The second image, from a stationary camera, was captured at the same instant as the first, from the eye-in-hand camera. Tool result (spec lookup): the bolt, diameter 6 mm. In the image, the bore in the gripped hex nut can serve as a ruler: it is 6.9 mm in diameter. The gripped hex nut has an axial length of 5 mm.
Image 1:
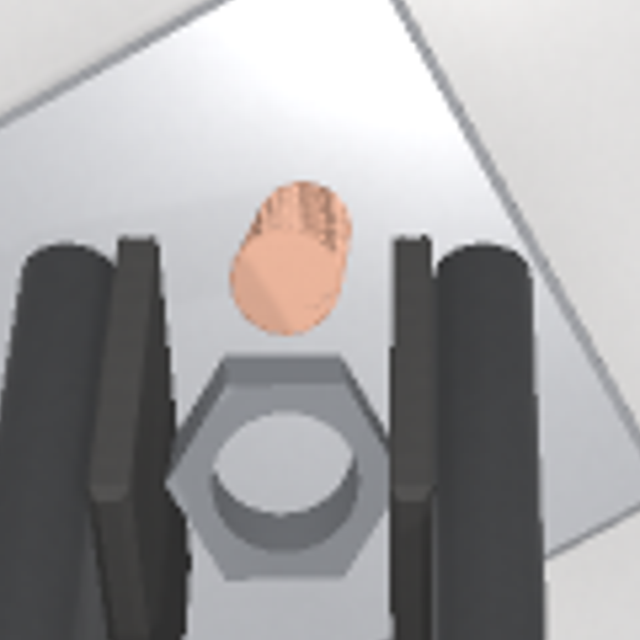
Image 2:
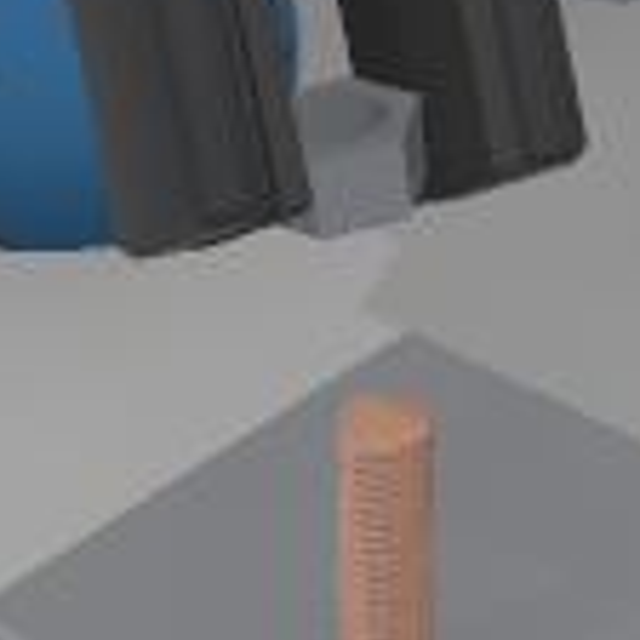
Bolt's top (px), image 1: (285, 282)
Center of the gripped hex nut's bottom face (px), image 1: (282, 447)
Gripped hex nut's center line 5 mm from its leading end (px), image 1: (285, 482)
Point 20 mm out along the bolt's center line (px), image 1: (260, 353)
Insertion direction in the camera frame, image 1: [0.00, -0.15, 0.99]
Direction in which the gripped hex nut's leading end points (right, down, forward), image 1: [-0.09, -0.26, 0.96]
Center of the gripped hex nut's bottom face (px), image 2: (341, 197)
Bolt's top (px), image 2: (385, 417)
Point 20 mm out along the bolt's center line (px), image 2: (384, 123)
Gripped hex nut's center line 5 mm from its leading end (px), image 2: (329, 120)
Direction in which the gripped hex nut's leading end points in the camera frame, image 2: [0.09, 0.85, 0.51]
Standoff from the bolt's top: 12 mm
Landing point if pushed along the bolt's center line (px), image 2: (343, 363)
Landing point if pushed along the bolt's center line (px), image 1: (294, 397)
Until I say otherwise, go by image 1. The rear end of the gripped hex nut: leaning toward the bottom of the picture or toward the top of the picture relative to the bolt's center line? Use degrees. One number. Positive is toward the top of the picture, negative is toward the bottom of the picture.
-6
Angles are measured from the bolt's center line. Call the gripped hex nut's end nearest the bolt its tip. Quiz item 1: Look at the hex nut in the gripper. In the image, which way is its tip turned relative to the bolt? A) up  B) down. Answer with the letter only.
A
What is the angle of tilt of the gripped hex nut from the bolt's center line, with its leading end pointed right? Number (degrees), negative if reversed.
-5
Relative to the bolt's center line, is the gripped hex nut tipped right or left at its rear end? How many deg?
Right, 5 degrees
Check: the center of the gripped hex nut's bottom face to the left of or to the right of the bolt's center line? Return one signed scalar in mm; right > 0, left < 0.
0
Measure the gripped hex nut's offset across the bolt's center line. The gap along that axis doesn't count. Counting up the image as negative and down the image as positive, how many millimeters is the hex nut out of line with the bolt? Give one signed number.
+6 mm
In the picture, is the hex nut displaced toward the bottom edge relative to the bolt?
Yes
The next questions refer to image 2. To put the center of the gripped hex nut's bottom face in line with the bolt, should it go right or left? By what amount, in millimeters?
Right, 2 mm
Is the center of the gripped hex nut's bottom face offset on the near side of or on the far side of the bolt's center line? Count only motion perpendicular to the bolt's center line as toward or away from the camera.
Far side
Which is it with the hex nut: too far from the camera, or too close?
Too far from the camera, 6 mm.
